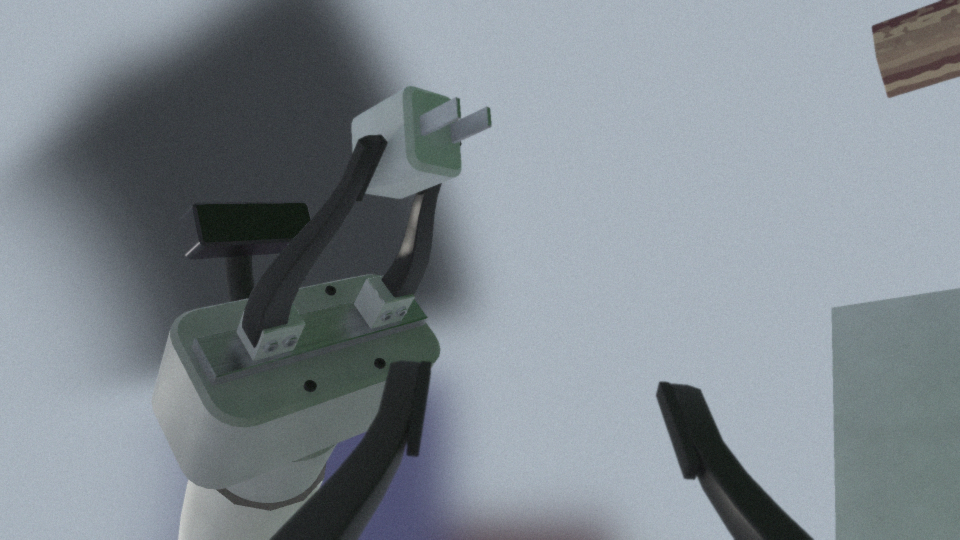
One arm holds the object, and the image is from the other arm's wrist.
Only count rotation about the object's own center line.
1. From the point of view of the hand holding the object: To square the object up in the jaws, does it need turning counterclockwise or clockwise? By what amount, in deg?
clockwise, 12°
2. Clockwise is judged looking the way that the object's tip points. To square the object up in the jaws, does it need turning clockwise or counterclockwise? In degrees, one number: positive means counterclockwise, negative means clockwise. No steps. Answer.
-12
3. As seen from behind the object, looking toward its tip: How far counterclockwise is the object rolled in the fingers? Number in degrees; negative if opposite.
12
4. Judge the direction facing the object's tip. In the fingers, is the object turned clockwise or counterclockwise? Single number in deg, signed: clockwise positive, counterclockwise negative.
12
